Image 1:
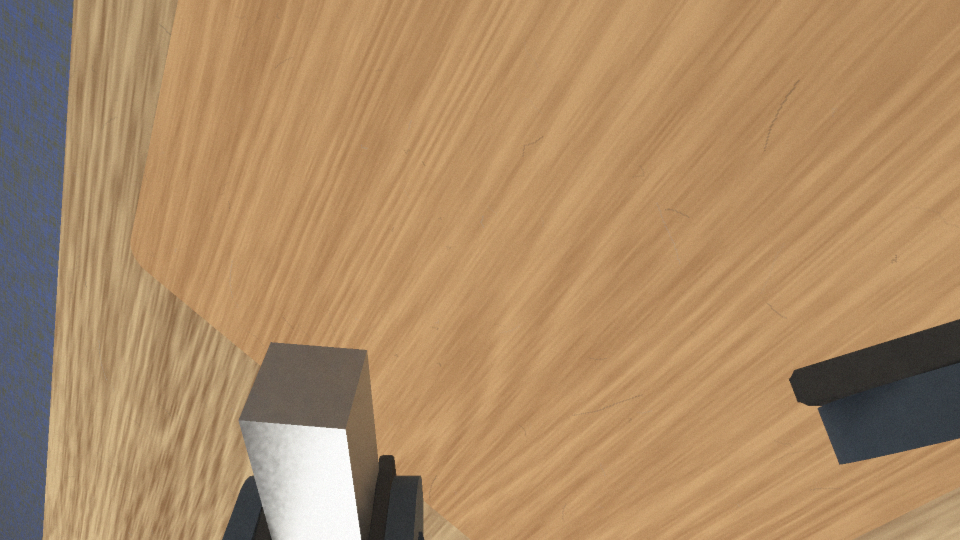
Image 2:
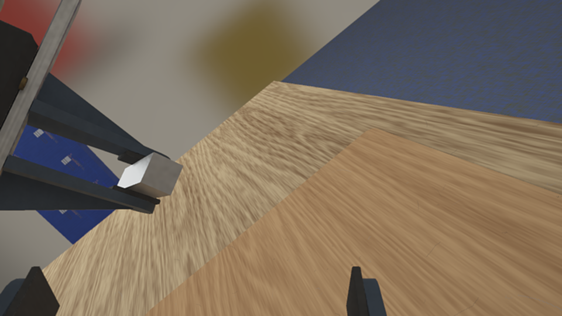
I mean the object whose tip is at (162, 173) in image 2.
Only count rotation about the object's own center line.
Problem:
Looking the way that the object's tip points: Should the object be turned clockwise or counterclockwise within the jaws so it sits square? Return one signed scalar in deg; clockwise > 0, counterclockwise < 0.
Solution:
+5
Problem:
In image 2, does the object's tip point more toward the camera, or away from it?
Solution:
Toward
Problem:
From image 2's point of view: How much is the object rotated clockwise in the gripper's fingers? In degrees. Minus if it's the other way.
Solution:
+5
